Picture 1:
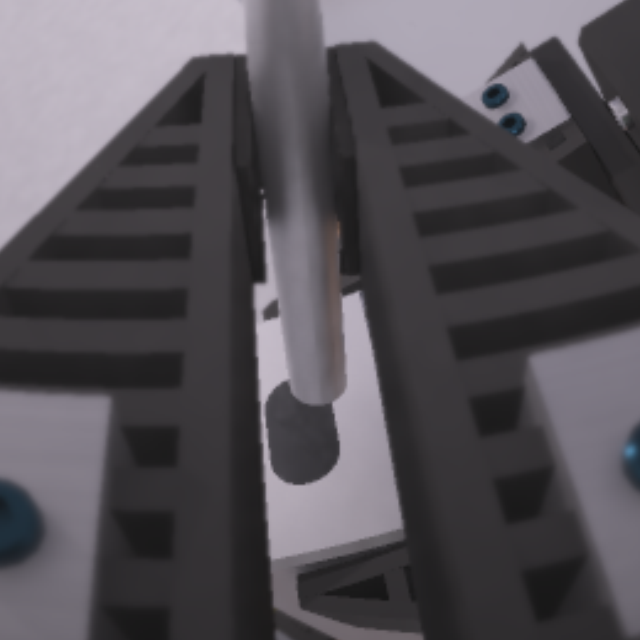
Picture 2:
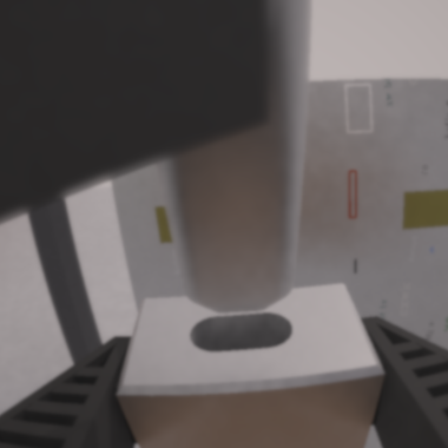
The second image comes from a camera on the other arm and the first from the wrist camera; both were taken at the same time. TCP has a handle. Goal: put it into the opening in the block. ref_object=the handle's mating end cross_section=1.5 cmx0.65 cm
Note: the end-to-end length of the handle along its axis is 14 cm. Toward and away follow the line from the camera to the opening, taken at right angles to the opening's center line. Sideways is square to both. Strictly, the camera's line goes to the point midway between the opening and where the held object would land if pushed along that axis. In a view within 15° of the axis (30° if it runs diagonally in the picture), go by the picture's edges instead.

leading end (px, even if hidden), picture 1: [316, 373]
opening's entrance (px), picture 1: [301, 428]
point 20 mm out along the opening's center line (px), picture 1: [237, 358]
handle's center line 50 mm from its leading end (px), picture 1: [284, 48]
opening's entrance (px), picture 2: [241, 331]
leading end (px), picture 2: [239, 300]
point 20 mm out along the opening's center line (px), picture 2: [232, 230]
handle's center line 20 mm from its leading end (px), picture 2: [232, 193]
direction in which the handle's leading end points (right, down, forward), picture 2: [0.04, 0.76, 0.65]
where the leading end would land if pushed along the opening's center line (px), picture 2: [244, 358]
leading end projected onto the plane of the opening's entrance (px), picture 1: [348, 413]
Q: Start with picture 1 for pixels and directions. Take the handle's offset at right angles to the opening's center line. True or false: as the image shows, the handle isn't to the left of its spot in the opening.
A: True
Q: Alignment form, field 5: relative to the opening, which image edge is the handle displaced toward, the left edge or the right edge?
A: Right edge
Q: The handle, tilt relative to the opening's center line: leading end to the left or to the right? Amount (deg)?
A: left, 16°
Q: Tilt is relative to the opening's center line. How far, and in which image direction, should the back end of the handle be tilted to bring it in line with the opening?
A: 16° to the left
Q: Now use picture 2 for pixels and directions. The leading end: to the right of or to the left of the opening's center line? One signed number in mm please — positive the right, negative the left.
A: 0.2
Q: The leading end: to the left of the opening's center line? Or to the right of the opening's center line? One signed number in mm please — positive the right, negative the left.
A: 0.2
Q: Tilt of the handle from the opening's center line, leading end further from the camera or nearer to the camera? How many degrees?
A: further, 18°
